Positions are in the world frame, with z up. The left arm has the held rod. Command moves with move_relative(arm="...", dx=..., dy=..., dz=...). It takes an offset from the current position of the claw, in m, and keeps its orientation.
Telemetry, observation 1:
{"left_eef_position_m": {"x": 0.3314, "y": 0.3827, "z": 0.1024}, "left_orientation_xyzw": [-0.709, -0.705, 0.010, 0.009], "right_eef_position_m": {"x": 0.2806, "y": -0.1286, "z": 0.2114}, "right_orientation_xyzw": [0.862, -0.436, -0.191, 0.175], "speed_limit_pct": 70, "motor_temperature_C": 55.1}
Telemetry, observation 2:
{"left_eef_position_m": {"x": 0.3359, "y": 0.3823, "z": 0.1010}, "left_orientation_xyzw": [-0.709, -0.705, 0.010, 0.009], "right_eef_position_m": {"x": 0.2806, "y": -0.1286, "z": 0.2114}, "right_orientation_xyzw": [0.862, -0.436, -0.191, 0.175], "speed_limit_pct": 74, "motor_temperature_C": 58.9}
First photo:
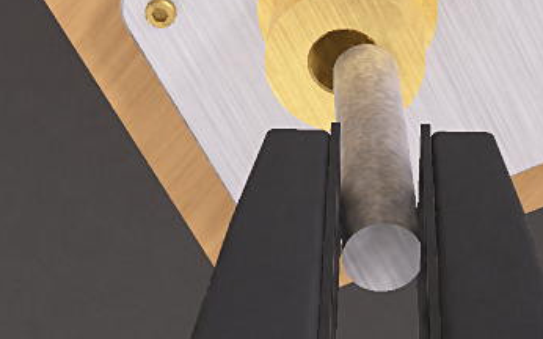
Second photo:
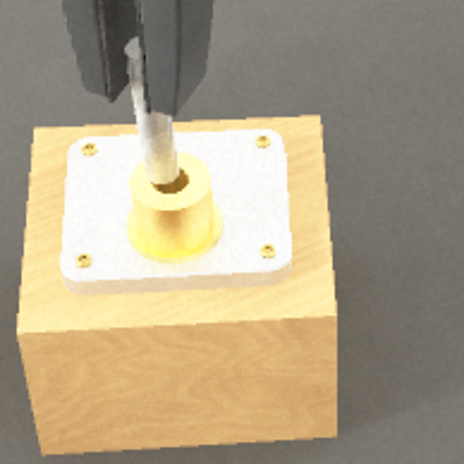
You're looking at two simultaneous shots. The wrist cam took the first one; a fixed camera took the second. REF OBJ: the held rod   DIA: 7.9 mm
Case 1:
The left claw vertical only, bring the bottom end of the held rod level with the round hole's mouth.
move_relative(arm="left", dx=0.0000, dy=0.0000, dz=-0.0004)
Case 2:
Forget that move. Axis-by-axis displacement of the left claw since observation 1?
{"x": 0.0045, "y": -0.0004, "z": -0.0014}
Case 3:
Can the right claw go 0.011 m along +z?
move_relative(arm="right", dx=0.0000, dy=0.0000, dz=0.0110)
